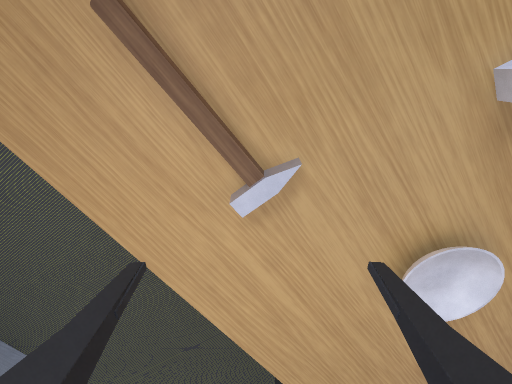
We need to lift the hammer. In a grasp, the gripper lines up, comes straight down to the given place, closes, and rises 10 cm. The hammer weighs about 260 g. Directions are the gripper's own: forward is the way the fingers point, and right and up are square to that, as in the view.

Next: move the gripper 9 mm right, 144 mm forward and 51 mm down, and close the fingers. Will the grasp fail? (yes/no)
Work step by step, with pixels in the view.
Open fingertips: [216, 209] and [314, 209]
Their height above the table: 15 mm
Way in: clear.
The fingers overlap it by 6 mm from their tips.
They meet a corner or a slope.
That's too steep for friction to hold.
Answer: yes
